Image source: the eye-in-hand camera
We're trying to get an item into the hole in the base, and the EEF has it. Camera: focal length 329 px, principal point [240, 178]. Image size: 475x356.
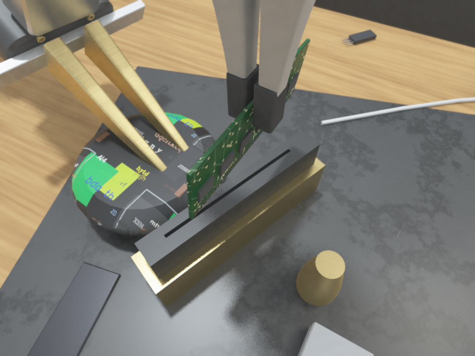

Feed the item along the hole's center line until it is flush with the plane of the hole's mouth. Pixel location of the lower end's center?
[247, 189]
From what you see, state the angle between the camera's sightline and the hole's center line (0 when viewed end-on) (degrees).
32
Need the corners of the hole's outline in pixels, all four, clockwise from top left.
[166, 233], [286, 150], [288, 152], [168, 236]
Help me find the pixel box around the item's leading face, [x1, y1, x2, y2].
[192, 95, 290, 215]
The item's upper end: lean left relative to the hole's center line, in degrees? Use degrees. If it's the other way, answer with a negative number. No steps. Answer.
-6
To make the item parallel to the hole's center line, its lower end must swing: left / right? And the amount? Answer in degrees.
6° right
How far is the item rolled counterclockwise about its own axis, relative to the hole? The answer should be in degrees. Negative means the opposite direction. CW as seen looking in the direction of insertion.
+18
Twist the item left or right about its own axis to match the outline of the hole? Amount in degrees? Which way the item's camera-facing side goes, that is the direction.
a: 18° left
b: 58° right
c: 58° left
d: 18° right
a
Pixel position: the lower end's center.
[248, 147]
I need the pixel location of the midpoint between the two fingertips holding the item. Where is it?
[255, 116]
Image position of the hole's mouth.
[232, 189]
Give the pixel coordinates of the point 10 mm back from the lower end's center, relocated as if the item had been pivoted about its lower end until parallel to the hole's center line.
[248, 132]
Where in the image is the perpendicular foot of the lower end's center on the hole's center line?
[230, 146]
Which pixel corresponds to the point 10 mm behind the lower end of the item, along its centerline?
[251, 133]
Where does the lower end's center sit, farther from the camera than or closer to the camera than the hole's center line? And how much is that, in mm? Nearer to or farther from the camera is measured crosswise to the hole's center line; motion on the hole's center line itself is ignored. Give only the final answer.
0.3 mm closer
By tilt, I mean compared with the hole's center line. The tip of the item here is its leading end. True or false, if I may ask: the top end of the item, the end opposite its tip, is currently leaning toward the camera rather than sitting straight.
True
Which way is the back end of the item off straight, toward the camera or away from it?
Toward the camera, by 2°.
